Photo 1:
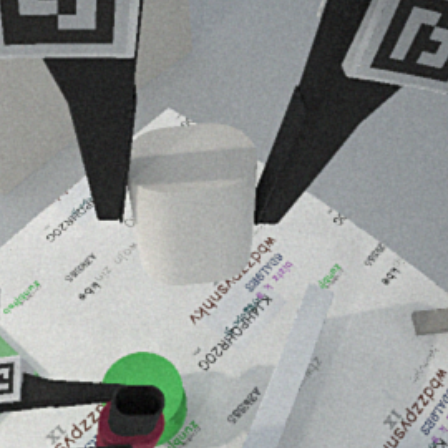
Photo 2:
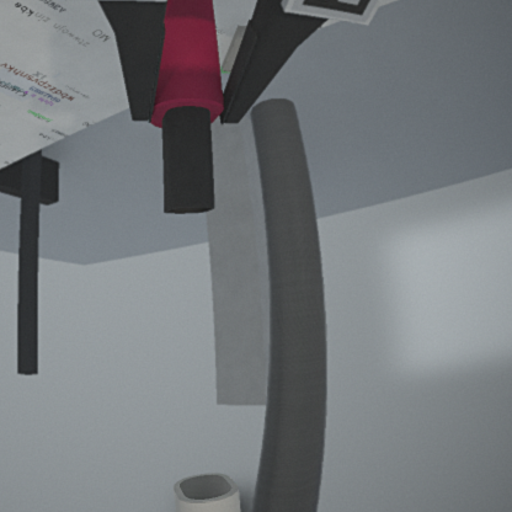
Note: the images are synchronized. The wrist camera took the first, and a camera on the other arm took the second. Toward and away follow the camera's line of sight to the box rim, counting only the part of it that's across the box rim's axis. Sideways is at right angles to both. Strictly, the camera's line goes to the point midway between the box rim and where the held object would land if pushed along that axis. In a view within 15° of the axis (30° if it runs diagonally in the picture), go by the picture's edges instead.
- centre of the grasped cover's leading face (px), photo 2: [204, 486]
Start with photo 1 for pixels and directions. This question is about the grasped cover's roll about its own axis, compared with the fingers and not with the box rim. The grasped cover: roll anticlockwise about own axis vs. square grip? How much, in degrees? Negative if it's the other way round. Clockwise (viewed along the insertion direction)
-1
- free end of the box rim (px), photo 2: [188, 210]
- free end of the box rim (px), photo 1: [138, 401]
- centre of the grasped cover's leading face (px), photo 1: [195, 251]
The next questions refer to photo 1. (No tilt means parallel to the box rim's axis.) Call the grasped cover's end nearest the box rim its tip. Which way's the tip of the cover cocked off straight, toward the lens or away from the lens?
Toward
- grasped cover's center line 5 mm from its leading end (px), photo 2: [206, 502]
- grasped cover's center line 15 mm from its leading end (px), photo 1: [192, 197]
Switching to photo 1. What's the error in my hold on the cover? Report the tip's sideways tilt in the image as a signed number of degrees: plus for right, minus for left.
13°
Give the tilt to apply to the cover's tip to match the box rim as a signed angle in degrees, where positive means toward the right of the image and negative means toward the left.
-13°
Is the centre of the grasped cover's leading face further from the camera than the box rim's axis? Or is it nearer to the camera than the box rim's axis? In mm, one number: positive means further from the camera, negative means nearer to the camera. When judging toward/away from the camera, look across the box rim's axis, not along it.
7.9
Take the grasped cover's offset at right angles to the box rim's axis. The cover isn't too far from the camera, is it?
Yes, it is.
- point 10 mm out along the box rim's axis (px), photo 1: [142, 390]
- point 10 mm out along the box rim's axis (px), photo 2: [189, 254]
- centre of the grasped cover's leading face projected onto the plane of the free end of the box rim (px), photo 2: [212, 212]
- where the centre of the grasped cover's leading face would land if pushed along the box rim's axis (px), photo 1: [151, 379]
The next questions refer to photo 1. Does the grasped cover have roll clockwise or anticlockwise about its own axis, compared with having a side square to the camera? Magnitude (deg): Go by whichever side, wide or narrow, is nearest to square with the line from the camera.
anticlockwise, 5 degrees
